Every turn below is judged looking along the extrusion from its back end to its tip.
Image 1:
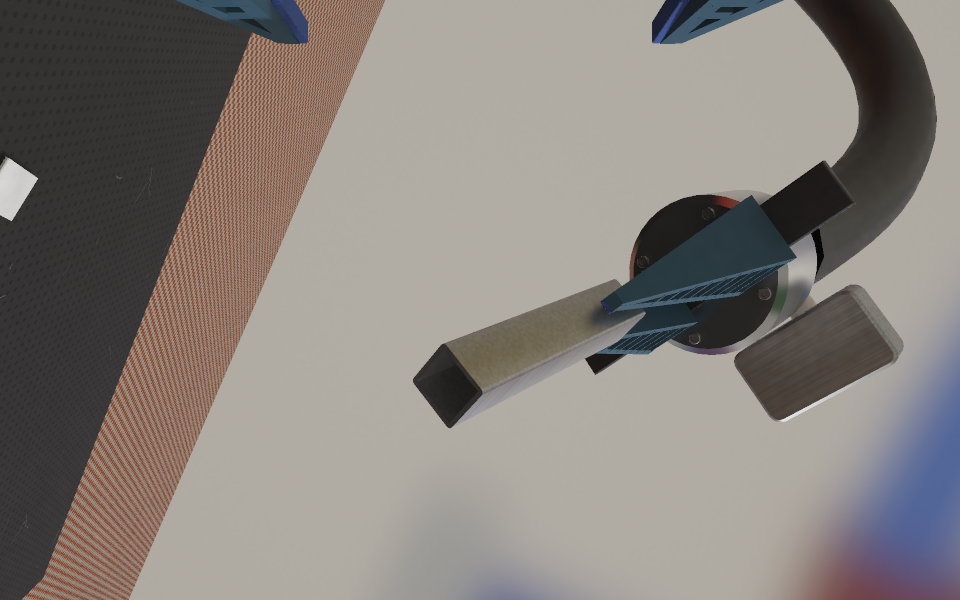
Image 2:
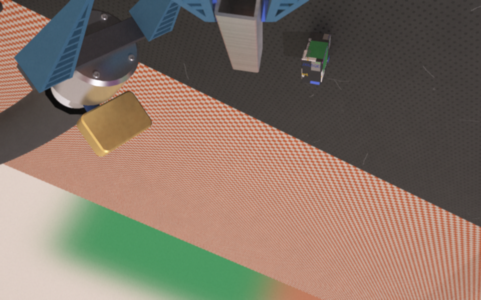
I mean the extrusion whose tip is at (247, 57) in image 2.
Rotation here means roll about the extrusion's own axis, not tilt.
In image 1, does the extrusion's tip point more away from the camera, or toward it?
toward

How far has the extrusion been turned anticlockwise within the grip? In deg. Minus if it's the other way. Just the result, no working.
-9

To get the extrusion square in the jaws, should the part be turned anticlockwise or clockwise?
anticlockwise
